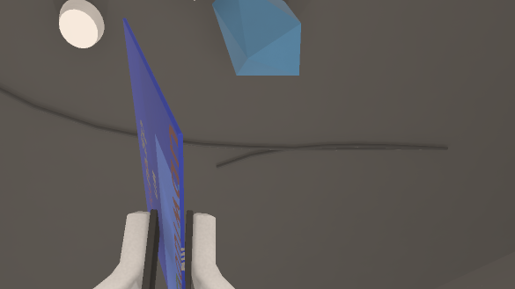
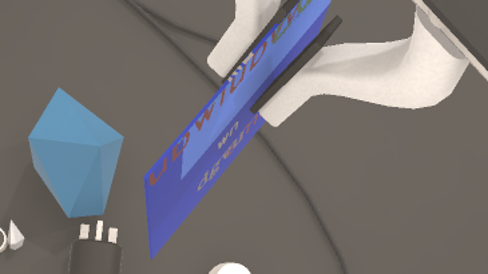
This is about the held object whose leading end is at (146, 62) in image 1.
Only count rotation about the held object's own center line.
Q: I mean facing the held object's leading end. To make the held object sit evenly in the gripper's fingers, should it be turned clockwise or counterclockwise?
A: clockwise
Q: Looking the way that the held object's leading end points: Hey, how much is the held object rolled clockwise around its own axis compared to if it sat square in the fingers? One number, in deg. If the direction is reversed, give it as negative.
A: +19
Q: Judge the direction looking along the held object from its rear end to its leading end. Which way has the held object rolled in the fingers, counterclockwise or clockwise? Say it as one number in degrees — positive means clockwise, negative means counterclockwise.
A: +19
